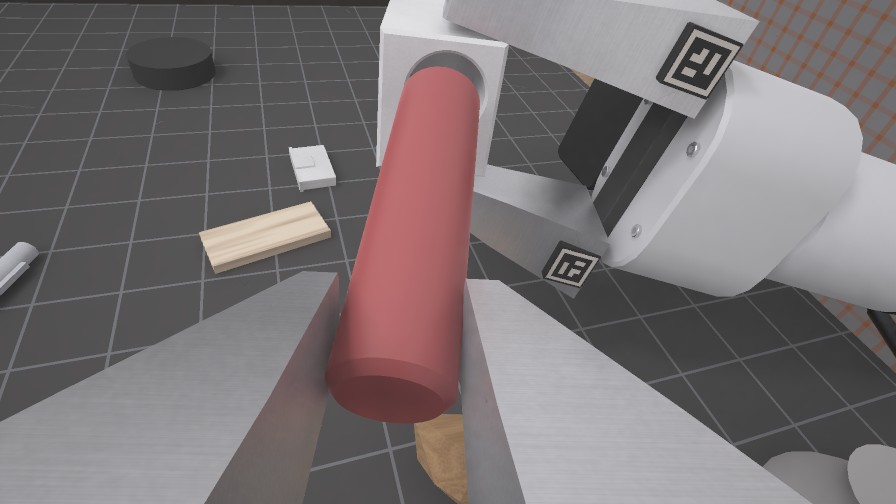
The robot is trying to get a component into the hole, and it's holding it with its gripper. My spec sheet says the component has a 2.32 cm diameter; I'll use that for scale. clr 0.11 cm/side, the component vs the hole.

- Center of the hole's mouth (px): x=445, y=94
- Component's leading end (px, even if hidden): x=440, y=100
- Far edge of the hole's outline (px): x=447, y=131
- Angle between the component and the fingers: 27.5°
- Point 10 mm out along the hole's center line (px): x=446, y=106
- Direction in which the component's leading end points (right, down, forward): [0.09, -0.76, 0.65]
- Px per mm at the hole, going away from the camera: 3.1
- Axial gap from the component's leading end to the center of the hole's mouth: 14.7 mm
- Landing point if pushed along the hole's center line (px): x=440, y=83
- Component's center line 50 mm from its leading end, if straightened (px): x=442, y=187
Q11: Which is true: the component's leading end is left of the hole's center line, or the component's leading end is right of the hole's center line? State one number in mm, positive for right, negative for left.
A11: -1.6
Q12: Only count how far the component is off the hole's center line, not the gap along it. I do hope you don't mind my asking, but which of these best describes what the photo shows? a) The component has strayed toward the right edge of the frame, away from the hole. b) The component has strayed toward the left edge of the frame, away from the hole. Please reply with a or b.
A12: b
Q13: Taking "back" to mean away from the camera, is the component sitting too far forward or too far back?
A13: too far forward
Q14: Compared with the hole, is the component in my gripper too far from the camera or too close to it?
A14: It's too close to the camera.
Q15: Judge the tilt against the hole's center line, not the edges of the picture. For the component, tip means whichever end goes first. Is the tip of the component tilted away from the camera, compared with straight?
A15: No
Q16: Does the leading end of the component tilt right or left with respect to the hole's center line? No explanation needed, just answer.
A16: Right
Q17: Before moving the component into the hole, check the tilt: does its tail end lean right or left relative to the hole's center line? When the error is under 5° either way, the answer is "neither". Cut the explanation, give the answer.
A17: Left
